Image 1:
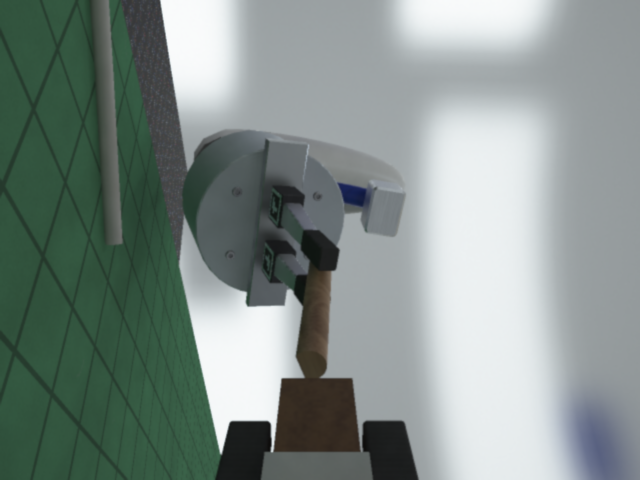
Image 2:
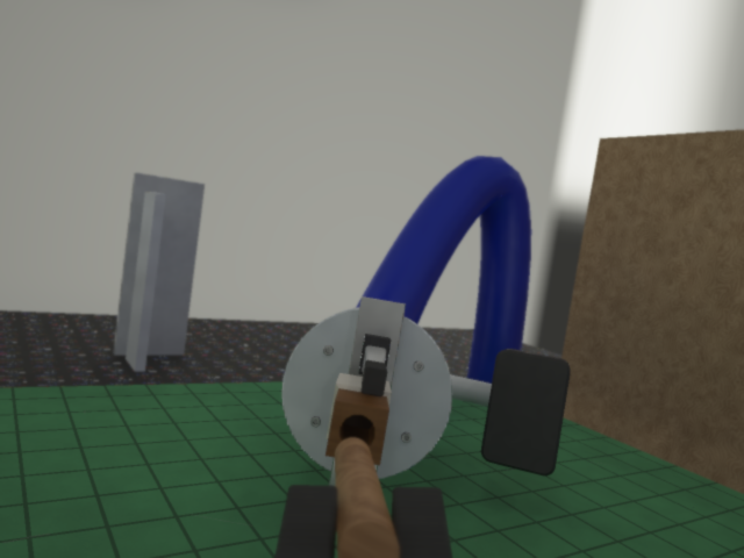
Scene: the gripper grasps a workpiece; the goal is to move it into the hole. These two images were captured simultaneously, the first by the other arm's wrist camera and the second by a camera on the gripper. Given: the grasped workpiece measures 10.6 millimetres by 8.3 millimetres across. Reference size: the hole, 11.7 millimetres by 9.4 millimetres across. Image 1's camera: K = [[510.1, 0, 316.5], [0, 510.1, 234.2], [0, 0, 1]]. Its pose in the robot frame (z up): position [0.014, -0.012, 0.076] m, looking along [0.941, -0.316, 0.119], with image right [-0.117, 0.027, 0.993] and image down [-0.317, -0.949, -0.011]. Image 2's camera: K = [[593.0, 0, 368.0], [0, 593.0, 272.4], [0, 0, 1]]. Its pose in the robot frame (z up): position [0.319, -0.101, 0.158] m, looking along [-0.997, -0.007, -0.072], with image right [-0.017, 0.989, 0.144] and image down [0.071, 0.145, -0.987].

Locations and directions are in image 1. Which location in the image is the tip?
(309, 365)
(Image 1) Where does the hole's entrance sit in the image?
(316, 407)
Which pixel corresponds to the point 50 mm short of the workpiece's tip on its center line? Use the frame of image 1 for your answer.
(317, 288)
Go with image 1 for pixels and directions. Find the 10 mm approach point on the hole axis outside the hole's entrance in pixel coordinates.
(316, 385)
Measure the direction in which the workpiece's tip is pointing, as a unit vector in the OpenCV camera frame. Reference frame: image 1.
[-0.05, 0.37, -0.93]
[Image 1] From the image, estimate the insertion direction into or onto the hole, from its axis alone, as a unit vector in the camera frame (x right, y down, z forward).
[0.00, 0.32, -0.95]
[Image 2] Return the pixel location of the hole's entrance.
(357, 432)
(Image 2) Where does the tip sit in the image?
(352, 456)
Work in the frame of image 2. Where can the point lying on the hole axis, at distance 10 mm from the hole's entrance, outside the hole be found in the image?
(356, 440)
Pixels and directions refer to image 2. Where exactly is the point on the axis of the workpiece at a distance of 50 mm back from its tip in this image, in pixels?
(361, 509)
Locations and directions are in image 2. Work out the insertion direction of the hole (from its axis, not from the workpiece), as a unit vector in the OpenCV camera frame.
[0.00, 0.05, 1.00]
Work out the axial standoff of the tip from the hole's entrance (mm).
21.1 mm
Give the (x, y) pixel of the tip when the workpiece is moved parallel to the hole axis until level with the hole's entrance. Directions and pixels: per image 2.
(354, 439)
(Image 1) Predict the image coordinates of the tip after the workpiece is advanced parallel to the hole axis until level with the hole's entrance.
(308, 409)
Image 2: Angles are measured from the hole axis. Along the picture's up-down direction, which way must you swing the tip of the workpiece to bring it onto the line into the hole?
Upward
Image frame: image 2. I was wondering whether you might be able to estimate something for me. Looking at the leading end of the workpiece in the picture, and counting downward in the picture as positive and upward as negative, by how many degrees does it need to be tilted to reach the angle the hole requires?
-2.1°
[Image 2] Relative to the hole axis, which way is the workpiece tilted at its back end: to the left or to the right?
Right
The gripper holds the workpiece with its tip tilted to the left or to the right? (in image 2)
The tip is tilted to the left.
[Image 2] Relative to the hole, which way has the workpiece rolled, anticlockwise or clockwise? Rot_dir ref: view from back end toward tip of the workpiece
Clockwise
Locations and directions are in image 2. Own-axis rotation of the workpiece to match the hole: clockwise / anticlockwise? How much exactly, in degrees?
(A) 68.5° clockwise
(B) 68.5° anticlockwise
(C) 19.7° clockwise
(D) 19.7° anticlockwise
D
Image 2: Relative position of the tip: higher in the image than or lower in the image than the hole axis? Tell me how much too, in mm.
Lower, 2.1 mm
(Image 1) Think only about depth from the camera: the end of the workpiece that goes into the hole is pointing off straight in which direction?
Away from the camera
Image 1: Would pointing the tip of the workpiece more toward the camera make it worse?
No
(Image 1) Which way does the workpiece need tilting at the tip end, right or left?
Right
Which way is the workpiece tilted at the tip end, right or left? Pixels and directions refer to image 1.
Left
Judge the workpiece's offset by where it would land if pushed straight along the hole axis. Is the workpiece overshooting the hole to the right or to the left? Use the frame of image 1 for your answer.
left
